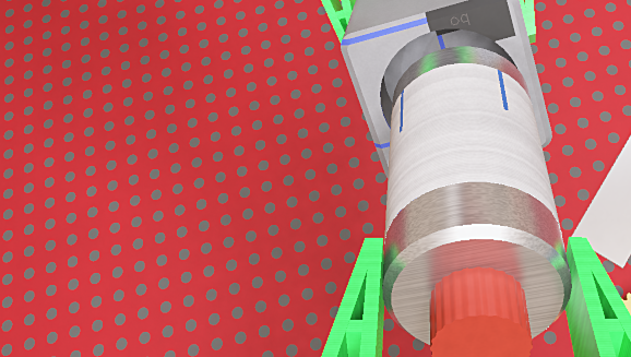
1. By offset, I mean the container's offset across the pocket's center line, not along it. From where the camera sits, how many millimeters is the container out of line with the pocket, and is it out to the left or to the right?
3 mm, to the right
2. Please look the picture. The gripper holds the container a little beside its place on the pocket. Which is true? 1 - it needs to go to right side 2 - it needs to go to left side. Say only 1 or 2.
2
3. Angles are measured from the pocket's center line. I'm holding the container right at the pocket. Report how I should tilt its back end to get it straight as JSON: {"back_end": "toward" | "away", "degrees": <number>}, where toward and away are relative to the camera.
{"back_end": "toward", "degrees": 11}
